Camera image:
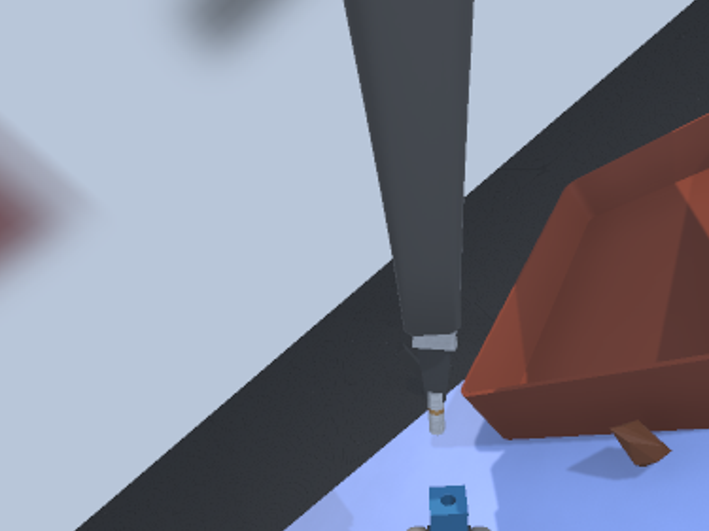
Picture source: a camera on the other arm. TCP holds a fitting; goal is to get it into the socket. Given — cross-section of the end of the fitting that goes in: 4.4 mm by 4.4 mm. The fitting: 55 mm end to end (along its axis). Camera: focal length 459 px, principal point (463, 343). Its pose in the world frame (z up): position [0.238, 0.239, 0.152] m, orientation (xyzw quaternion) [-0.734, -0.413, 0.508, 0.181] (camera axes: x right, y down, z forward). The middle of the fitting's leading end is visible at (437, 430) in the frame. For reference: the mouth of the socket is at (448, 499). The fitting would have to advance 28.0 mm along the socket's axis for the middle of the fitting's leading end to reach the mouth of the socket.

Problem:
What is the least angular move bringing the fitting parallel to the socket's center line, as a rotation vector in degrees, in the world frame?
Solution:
[0, 3, -2]
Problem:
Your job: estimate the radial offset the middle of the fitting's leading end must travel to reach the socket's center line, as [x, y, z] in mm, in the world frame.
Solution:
[0.1, 2.5, -1.9]
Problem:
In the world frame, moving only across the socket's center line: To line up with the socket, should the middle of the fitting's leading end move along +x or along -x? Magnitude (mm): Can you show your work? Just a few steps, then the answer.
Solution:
Move right ≈ 3.1 mm, along [0.09, 0.79, -0.61]
Move farther from the camera ≈ 0.2 mm, along [-0.99, 0.10, -0.03]
x: 3.1 × 0.09 + 0.2 × -0.99 = 0.1 mm
Final answer: 0.1 mm +x
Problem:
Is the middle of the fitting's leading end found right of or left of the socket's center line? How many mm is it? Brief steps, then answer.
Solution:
Tip at (437, 430), socket at (448, 499)
Gap along the axis ≈ 28.0 mm
Pushed straight in, it lands at (438, 500)
Its miss has a component of 9.7 px left
Scale that way ≈ 3.1 px/mm
Offset = 9.7 / 3.1 = 3.1 mm
Final answer: 3.1 mm left
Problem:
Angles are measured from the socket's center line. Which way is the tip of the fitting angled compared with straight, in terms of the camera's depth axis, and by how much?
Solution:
Toward the camera, 4°
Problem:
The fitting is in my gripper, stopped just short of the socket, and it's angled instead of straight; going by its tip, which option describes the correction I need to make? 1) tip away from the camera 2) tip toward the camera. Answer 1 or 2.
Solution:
1
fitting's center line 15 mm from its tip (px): (435, 386)
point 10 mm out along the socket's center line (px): (447, 476)
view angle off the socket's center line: 44°
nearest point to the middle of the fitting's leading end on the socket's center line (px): (447, 430)
